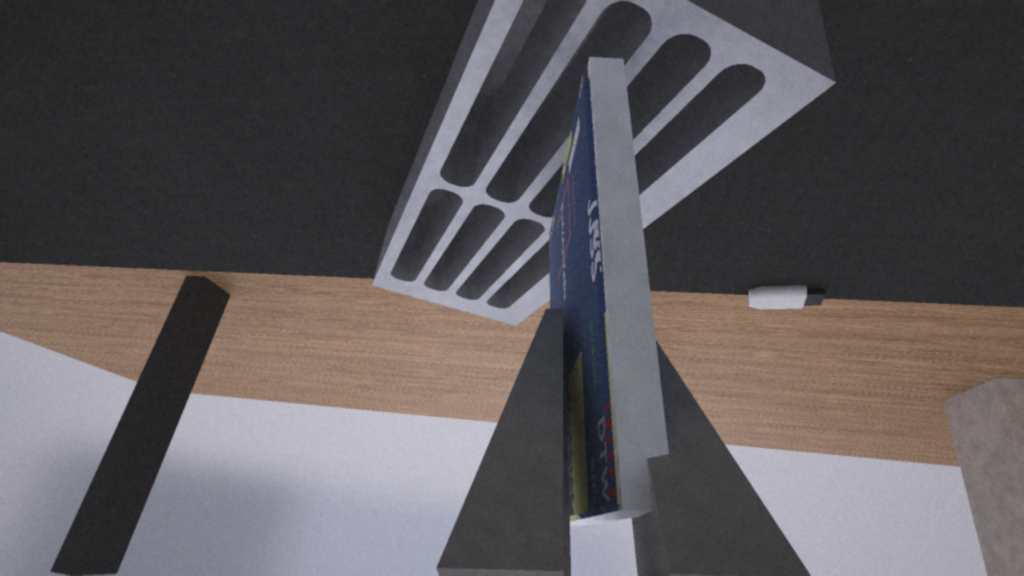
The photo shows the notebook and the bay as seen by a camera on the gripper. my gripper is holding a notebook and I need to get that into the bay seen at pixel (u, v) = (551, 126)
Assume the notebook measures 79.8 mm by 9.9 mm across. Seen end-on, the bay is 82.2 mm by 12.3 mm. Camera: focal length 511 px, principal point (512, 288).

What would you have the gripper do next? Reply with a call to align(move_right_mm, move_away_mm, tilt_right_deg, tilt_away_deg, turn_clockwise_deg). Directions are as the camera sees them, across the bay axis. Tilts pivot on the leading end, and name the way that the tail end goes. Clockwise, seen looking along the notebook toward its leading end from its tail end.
align(-9.1, -13.2, -6, 0, 21)
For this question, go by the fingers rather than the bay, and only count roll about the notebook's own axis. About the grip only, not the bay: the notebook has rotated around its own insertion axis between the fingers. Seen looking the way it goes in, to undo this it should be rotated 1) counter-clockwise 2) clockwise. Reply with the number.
1
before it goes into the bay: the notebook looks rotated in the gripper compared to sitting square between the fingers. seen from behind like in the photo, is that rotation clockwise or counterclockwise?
clockwise
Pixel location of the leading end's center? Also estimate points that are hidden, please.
(578, 170)
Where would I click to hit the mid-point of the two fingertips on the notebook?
(589, 329)
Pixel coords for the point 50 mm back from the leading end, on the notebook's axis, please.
(586, 324)
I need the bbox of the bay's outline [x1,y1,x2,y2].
[487, 1, 648, 202]
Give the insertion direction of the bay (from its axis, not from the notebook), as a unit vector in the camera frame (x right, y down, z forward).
[0.12, -0.89, 0.44]
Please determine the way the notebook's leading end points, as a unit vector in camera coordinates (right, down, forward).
[0.02, -0.90, 0.44]
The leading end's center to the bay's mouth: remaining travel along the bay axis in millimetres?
4 mm
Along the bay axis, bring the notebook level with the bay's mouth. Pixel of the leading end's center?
(579, 160)
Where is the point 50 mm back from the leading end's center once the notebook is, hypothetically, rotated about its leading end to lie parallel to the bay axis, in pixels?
(565, 323)
